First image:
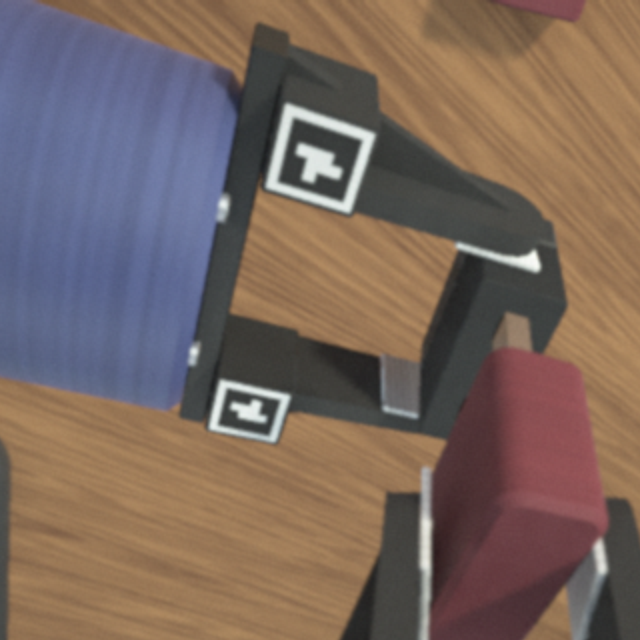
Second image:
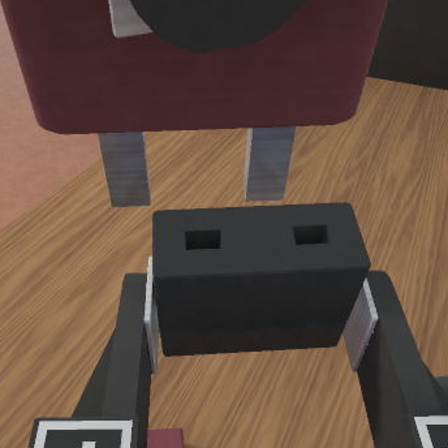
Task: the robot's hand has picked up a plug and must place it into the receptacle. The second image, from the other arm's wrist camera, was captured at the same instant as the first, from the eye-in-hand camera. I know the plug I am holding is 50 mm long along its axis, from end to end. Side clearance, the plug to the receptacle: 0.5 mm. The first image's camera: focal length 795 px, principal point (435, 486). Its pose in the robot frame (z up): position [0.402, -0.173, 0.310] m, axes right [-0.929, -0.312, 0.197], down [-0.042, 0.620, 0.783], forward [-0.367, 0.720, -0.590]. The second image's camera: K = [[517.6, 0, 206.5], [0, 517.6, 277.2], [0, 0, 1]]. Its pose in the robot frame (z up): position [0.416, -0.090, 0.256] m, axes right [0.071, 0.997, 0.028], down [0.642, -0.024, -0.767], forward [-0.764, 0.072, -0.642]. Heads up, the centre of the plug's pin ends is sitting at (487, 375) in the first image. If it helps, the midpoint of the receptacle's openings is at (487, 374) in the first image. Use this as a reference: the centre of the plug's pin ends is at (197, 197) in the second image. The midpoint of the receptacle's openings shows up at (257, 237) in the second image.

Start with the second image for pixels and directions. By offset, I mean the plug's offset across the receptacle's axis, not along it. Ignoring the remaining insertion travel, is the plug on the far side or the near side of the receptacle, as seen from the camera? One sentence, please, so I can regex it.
It is on the near side.
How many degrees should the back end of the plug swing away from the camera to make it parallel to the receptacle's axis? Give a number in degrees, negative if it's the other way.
0.3
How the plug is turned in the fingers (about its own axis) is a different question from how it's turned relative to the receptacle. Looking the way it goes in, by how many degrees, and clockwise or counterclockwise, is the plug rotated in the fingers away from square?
It's rotated 16.1° clockwise away from square.
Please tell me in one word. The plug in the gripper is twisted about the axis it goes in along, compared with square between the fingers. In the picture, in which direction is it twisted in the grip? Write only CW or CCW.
CW
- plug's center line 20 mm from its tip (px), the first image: (491, 452)
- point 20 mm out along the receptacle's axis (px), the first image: (491, 440)
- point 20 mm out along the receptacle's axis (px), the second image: (268, 159)
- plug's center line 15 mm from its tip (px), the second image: (197, 122)
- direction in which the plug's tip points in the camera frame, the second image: [-0.01, 0.60, 0.80]
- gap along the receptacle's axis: 0.017 m
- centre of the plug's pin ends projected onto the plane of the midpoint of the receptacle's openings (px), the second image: (198, 260)
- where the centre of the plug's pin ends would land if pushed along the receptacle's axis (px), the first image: (484, 320)
